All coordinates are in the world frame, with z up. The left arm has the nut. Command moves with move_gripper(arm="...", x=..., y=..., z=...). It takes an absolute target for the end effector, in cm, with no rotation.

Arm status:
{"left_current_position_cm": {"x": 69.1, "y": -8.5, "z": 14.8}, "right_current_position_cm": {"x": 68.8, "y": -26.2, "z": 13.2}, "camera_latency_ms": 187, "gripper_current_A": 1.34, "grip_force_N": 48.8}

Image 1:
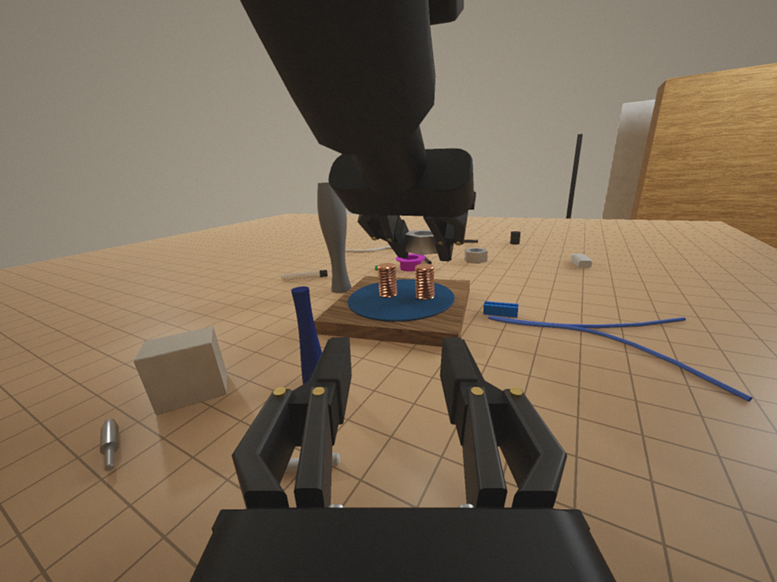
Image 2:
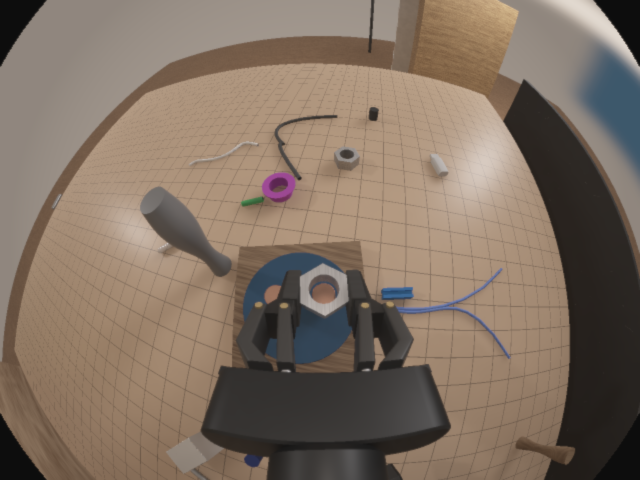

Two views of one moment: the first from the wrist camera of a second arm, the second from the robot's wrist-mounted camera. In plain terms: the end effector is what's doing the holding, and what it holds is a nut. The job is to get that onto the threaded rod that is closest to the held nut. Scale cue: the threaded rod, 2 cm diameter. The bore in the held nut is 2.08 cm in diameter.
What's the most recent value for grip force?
48.8 N

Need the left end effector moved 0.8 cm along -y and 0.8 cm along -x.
move_gripper(arm="left", x=68.3, y=-9.3, z=14.8)
